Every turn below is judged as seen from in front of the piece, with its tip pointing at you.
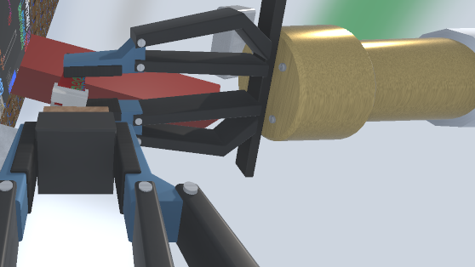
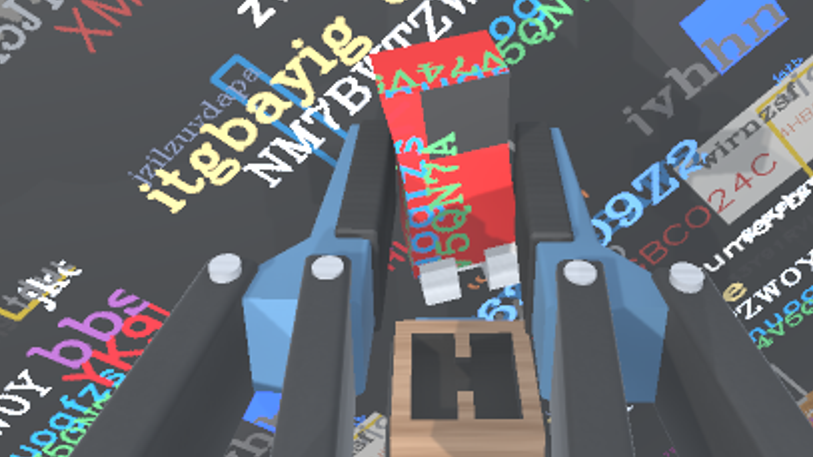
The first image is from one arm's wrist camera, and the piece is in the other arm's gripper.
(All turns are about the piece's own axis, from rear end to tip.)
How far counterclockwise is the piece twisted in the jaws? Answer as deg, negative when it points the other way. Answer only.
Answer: -13
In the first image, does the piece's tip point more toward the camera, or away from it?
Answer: Toward
